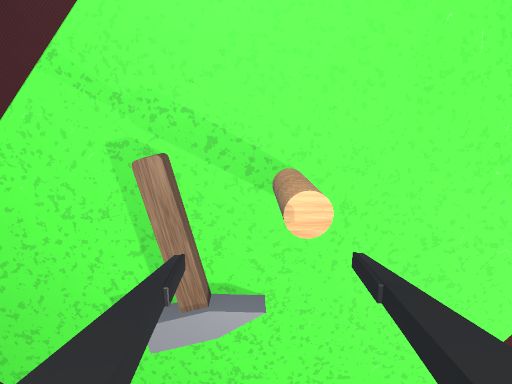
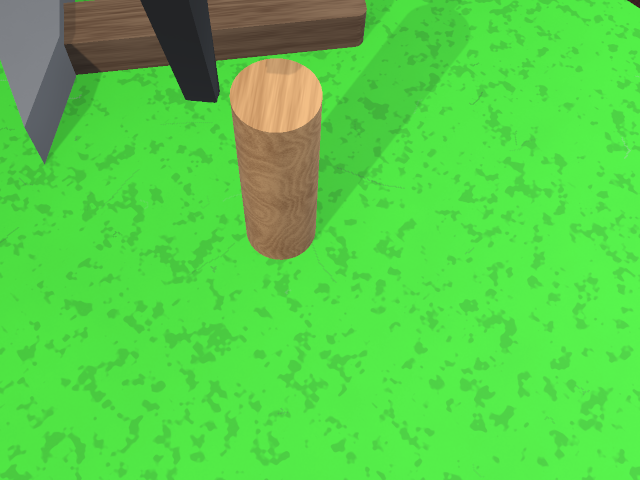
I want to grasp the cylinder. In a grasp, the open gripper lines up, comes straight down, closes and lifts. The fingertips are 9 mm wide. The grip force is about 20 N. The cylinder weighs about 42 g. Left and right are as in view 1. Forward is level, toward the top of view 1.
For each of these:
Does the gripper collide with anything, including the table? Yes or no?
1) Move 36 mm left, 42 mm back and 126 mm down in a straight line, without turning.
Yes
